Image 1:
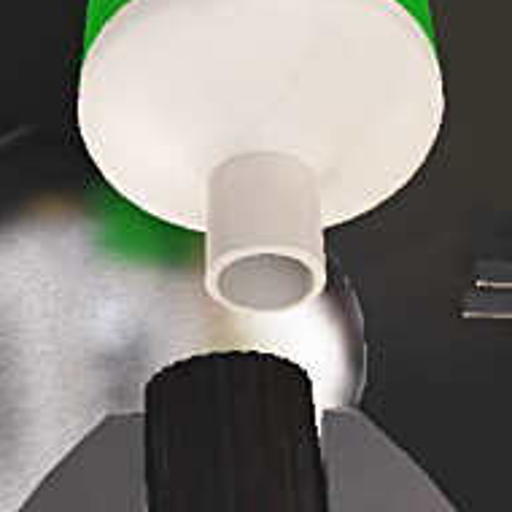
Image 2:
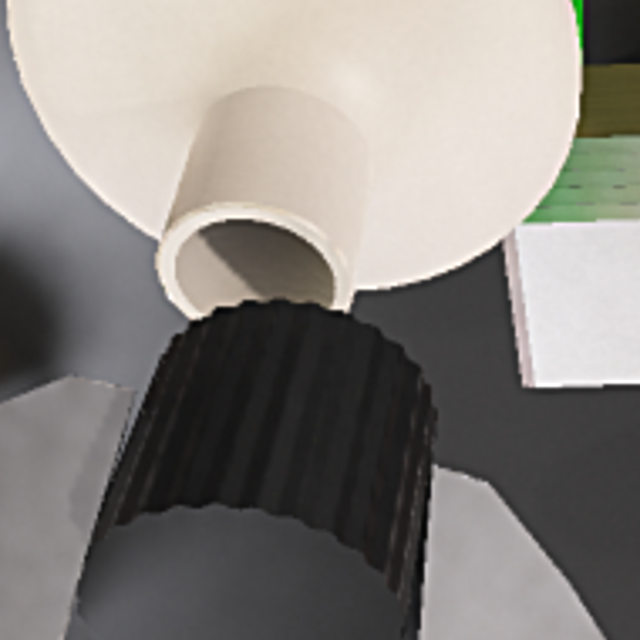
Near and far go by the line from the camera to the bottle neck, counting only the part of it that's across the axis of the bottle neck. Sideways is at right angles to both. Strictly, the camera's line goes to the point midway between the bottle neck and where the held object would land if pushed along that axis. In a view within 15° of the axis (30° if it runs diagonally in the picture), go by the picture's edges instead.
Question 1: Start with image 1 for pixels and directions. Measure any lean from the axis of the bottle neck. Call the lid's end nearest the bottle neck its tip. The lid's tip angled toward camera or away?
toward
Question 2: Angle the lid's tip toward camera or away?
away
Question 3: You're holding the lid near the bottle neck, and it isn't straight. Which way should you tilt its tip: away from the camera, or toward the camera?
away
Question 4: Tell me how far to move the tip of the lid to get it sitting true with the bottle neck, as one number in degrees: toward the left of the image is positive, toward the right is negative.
-3.3°
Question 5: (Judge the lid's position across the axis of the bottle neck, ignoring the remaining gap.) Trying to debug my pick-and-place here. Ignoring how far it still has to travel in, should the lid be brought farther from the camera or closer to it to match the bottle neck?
Closer
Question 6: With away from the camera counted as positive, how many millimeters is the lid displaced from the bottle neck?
2 mm
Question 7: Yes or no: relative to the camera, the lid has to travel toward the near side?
Yes
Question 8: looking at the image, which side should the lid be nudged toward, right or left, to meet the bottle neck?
right
